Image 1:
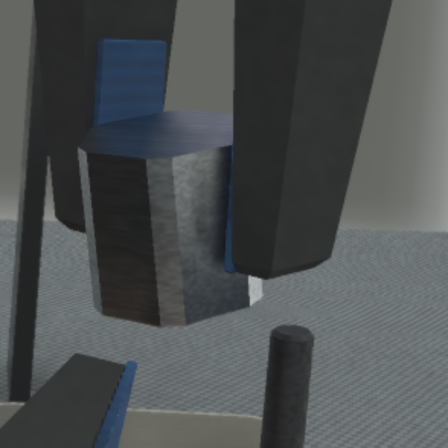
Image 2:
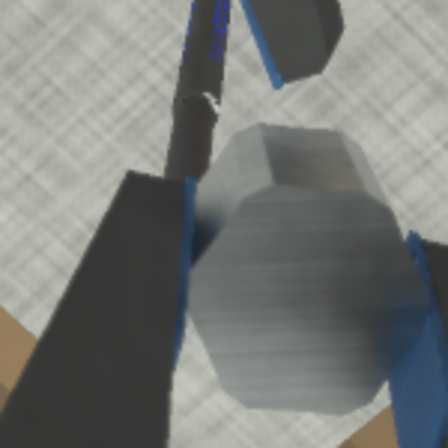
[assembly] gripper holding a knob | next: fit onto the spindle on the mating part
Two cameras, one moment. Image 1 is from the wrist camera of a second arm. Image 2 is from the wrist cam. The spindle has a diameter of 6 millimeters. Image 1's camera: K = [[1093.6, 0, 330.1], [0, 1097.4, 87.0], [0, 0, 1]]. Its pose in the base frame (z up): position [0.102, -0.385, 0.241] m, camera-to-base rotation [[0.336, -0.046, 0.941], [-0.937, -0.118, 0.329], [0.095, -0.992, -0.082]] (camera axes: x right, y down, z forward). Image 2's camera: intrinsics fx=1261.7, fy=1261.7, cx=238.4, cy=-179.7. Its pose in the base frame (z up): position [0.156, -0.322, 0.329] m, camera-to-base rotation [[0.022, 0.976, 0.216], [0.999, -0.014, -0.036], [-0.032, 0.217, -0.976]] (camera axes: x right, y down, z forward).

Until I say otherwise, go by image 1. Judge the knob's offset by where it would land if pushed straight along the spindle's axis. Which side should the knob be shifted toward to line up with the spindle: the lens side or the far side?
the far side
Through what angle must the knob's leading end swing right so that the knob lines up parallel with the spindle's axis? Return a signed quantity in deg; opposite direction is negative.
-9
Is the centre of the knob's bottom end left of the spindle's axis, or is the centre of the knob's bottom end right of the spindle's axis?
Left
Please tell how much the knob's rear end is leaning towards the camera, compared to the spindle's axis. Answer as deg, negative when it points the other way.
8
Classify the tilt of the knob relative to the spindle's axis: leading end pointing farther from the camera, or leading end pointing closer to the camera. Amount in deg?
Farther, 8 degrees
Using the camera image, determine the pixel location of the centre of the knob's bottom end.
[181, 290]
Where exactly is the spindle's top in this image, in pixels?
[292, 330]
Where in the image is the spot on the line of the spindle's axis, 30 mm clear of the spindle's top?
[313, 109]
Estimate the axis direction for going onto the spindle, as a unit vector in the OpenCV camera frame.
[-0.10, 0.99, 0.08]
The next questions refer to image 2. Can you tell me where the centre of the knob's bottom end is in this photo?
[287, 220]
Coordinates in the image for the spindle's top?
[174, 258]
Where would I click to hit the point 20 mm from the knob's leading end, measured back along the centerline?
[306, 294]
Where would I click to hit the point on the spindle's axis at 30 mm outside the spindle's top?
[147, 436]
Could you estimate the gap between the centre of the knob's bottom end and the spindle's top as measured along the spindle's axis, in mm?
4.8 mm
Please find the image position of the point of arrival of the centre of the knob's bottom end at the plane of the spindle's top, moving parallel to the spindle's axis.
[287, 198]
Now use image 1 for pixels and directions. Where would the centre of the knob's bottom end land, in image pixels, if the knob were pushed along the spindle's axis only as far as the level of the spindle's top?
[178, 325]
